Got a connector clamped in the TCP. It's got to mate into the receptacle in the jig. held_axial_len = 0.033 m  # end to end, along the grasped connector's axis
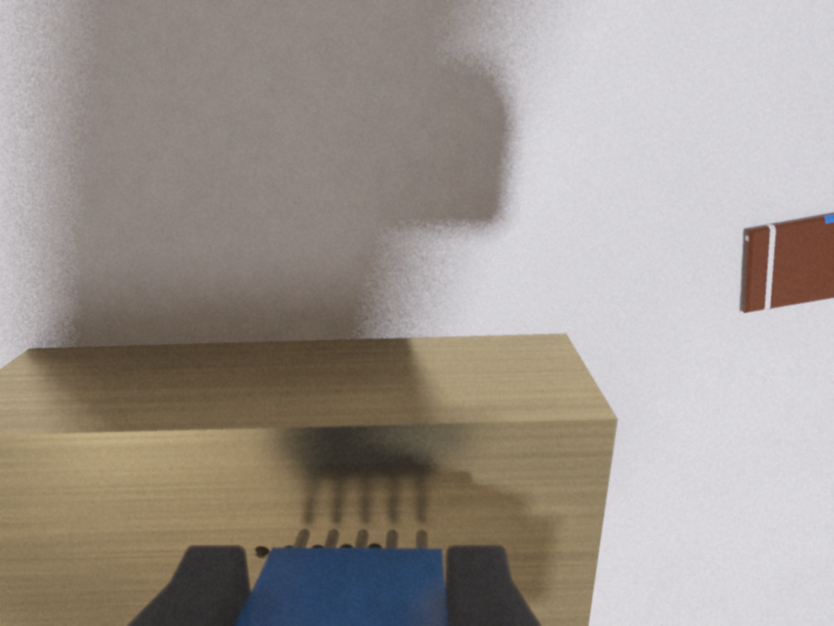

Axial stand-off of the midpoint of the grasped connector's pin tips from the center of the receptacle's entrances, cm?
0.2 cm
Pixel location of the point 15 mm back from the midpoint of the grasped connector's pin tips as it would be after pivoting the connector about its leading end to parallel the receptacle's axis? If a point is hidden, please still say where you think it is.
x=355, y=611
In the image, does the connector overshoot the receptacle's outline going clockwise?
Yes.
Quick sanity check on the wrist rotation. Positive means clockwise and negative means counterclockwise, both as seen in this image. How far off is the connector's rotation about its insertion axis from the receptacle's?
1.7°
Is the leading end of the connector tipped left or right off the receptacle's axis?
Right
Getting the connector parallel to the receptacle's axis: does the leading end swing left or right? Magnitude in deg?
Left, 3.3°
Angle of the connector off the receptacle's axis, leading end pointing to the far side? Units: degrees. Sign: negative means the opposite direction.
15.7
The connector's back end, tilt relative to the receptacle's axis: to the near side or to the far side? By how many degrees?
Near side, 15.7°
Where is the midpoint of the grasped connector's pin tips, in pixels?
x=363, y=534
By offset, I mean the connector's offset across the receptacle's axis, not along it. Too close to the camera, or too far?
Too close.
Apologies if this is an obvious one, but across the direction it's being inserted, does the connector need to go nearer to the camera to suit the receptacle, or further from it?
further
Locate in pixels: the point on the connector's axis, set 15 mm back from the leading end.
x=353, y=588
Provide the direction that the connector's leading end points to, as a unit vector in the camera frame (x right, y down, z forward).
[0.01, -0.13, 0.99]
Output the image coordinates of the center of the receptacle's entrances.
x=318, y=550
